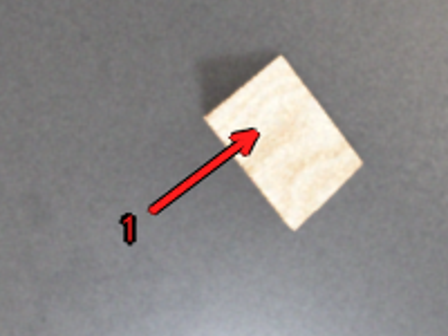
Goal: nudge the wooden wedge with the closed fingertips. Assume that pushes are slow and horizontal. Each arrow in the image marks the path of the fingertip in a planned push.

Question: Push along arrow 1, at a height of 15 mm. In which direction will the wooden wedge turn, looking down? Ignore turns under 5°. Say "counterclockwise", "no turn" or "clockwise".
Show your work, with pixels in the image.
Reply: The push goes from (153, 210) to (253, 133).
In the image, it goes mostly right.
The center of mass is at (275, 149).
The push's line passes above the center of mass.
Pushing right, above the center of mass, turns it clockwise.
Answer: clockwise
